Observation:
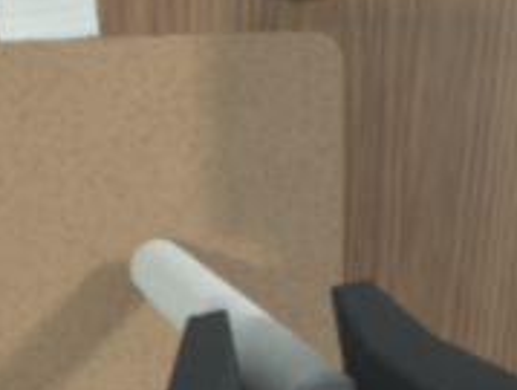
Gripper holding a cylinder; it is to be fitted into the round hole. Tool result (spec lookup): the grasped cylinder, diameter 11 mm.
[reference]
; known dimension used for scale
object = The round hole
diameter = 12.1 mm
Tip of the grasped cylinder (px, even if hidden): (157, 267)
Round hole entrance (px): (160, 270)
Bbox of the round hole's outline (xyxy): [130, 240, 190, 300]
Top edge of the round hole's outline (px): (160, 239)
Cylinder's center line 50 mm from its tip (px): (246, 346)
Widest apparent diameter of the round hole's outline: 60 px
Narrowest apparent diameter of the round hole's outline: 59 px
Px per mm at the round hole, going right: 5.0
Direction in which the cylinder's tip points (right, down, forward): [-0.30, -0.35, 0.89]
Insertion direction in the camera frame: [0.02, -0.17, 0.98]
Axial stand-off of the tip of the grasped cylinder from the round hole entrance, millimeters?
Unclear when looking along the axis: probably 0 to 17 mm. A side view would settle it.
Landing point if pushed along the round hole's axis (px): (159, 265)
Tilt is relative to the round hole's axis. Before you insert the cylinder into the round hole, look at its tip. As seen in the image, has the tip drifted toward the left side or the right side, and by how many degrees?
The left side, 19 degrees
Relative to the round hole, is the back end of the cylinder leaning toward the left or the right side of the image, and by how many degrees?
Toward the right side, 19 degrees
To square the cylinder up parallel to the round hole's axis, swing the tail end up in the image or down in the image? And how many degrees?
Up, 11°
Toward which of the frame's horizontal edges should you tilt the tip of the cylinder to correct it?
Toward the bottom edge
